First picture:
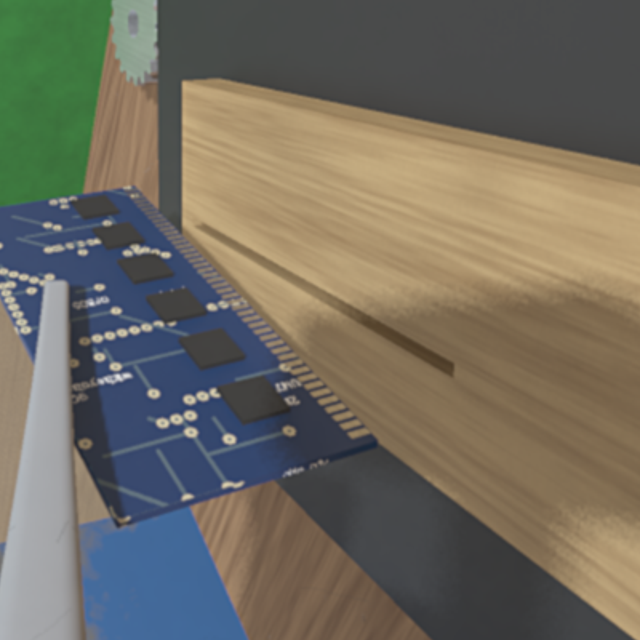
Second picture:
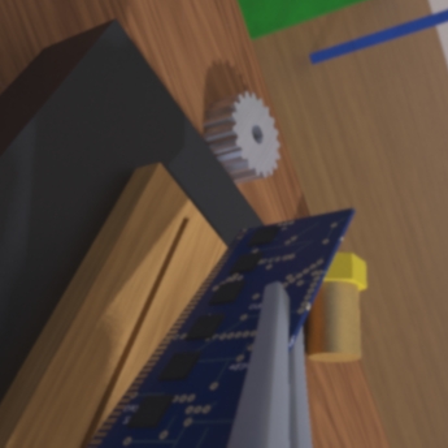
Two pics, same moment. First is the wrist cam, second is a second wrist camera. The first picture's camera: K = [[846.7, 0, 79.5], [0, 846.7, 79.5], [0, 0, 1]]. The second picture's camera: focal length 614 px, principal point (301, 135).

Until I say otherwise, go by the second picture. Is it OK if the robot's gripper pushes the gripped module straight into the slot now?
No. Tilt the gripped module's tail end 3.3° away from the viewer, pivoting on its leading end. Turn it 13.7° anticlockwise, as seen from its tail end. Then push it straight in.
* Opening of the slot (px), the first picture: (291, 277)
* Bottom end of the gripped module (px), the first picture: (229, 286)
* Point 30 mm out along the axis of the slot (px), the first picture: (162, 297)
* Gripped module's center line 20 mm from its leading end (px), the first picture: (141, 305)
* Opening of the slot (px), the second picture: (136, 330)
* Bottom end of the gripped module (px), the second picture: (175, 325)
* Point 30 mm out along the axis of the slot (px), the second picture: (216, 320)
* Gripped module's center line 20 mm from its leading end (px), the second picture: (228, 318)
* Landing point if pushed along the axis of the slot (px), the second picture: (136, 329)
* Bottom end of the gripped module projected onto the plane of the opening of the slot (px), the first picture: (291, 277)
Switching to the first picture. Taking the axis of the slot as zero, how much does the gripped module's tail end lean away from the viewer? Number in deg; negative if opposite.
-1.1
